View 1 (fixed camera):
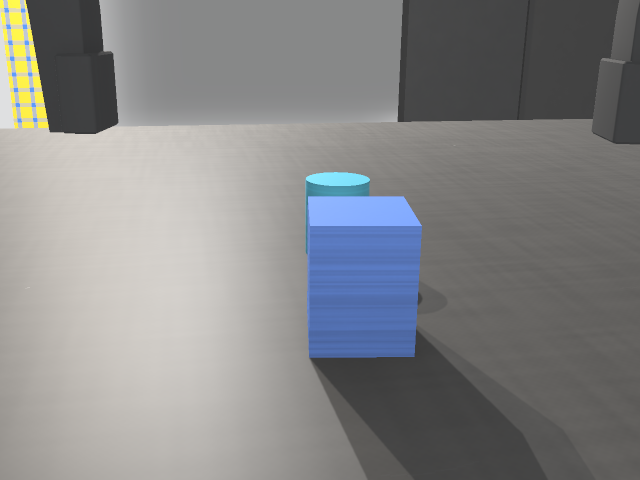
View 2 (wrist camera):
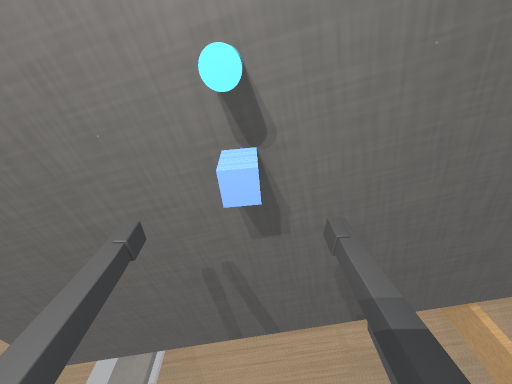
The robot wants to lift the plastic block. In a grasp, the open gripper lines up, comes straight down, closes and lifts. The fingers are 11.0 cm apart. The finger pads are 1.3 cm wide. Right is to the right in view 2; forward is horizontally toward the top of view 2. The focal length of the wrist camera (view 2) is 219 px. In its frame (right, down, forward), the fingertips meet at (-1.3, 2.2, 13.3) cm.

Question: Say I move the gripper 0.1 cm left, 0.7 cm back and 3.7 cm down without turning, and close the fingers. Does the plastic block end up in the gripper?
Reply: No.

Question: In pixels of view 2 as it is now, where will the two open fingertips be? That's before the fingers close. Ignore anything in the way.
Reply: (165, 204) and (308, 201)
